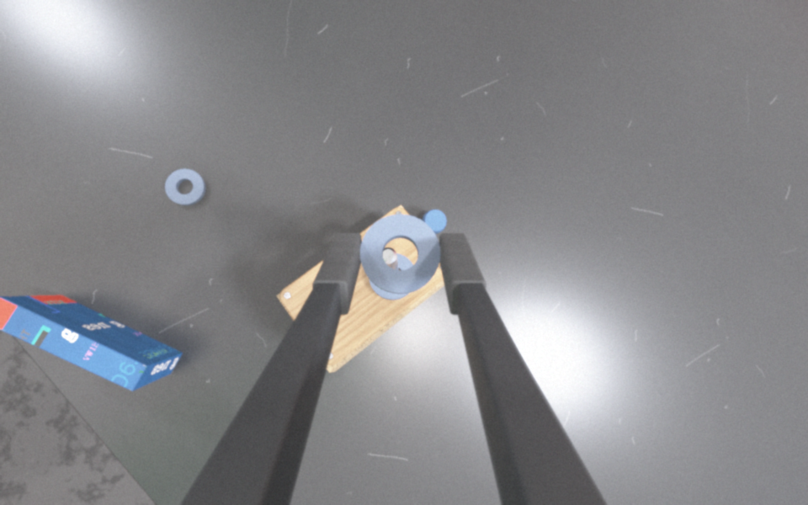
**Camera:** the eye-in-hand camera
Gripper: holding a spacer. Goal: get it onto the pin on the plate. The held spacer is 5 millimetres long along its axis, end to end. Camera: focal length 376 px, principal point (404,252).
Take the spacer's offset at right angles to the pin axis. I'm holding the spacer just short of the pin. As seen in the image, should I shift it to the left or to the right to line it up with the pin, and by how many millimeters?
To the left, 7 mm
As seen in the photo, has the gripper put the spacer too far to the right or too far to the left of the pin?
It has put it too far to the right.
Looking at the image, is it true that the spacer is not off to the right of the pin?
No
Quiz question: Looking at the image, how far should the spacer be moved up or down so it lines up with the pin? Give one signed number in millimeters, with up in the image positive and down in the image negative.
+12 mm
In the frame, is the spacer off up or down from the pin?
down
